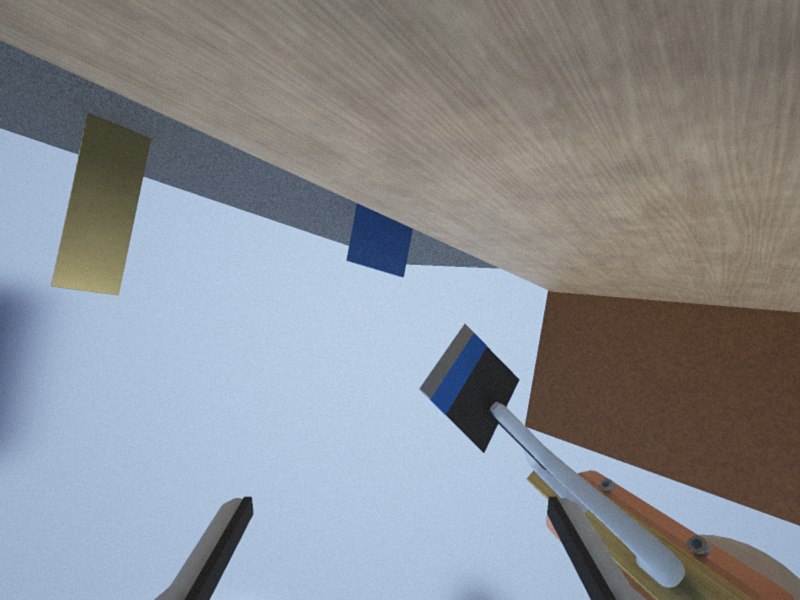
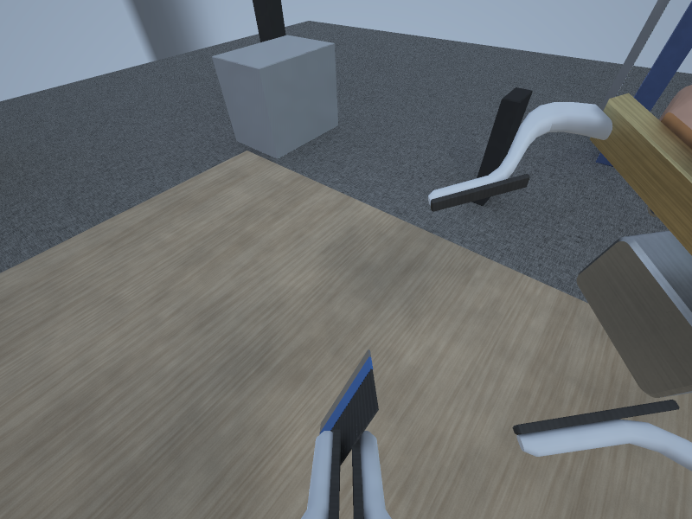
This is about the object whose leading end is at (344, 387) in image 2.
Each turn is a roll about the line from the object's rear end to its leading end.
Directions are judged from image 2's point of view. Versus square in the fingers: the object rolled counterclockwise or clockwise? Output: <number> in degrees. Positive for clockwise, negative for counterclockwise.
+30
